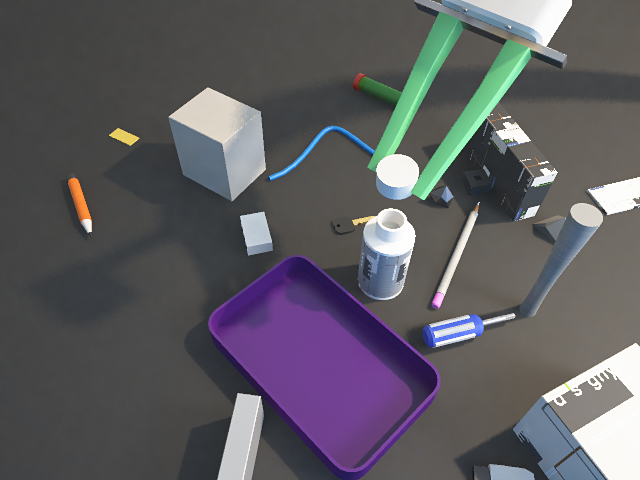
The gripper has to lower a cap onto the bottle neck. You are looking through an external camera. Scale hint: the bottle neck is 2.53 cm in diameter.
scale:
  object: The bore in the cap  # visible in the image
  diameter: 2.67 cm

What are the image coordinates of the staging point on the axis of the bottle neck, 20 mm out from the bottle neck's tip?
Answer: (395, 203)
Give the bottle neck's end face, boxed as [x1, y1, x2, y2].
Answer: [377, 208, 406, 230]
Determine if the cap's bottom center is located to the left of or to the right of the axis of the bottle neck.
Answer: Left
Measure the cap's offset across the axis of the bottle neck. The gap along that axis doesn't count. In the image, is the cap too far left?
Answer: Yes
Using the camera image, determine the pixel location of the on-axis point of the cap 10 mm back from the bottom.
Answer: (397, 175)
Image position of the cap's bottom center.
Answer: (396, 183)
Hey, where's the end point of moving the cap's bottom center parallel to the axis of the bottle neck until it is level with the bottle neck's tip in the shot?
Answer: (389, 223)
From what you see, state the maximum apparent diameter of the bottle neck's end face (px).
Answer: 29
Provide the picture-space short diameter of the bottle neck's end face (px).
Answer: 22
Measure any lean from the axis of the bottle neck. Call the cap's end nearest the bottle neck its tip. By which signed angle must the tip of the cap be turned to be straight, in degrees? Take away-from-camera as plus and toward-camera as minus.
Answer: -7.4°
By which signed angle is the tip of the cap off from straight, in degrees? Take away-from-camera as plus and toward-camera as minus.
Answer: +7.4°
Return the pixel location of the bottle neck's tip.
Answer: (392, 219)
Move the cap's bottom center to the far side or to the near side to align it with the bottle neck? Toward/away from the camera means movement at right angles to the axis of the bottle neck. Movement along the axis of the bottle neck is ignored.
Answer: Far side
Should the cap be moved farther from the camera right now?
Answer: Yes
